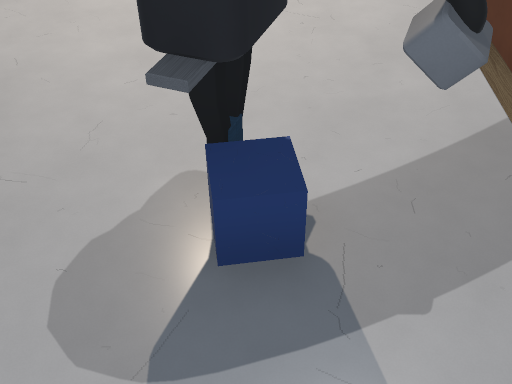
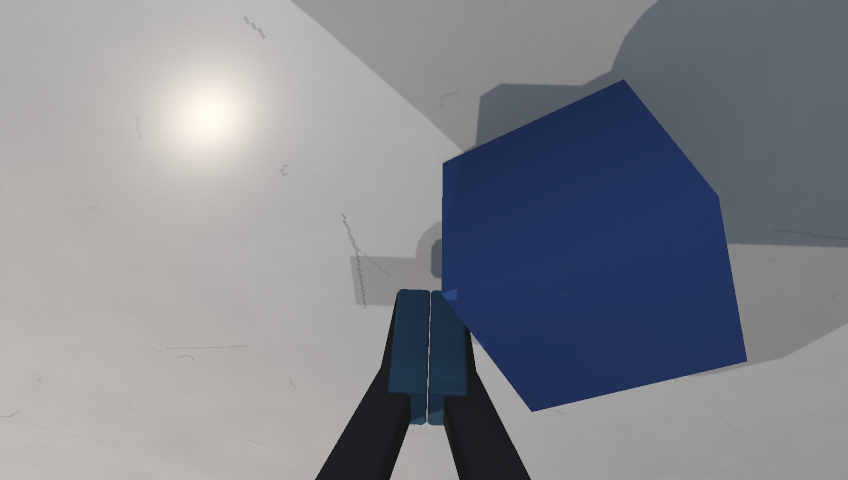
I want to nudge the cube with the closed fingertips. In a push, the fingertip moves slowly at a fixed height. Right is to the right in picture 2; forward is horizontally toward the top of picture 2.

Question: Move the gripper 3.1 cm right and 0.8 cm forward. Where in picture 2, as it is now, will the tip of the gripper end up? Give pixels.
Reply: (545, 290)

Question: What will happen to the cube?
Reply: It slides, and turns counterclockwise by about 35° (seen from above).

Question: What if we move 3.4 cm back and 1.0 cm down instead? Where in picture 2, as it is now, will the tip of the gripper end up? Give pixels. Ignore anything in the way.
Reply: (430, 349)

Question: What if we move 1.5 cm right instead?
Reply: (482, 308)

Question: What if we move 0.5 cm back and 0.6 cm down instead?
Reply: (430, 303)

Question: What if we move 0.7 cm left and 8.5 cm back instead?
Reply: (412, 446)
